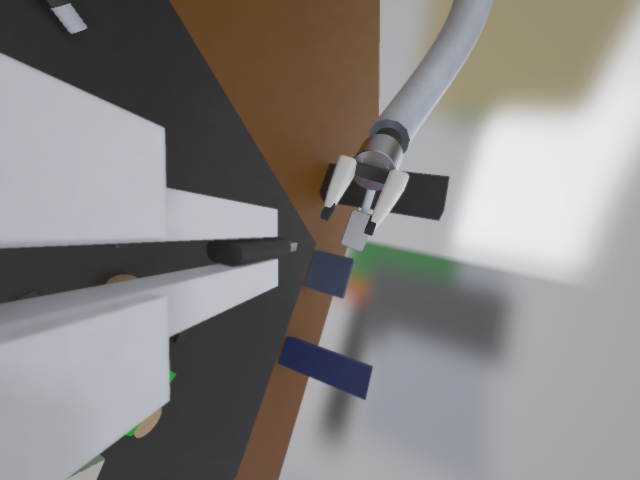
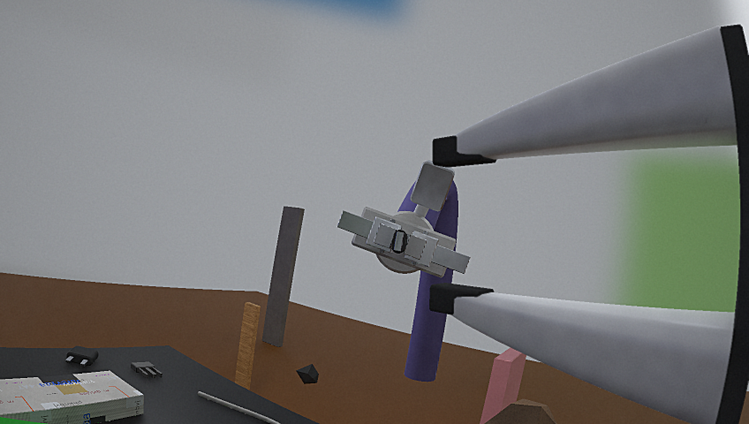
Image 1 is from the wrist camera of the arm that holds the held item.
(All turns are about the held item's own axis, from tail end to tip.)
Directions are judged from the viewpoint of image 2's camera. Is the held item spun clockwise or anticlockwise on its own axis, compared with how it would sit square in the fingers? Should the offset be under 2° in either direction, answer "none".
Anticlockwise

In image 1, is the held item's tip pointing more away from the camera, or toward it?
Away

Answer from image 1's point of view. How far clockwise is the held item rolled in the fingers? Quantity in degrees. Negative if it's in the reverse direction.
+11

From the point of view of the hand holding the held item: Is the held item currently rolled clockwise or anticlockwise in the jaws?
Clockwise

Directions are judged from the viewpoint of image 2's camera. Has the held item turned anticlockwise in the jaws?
Yes
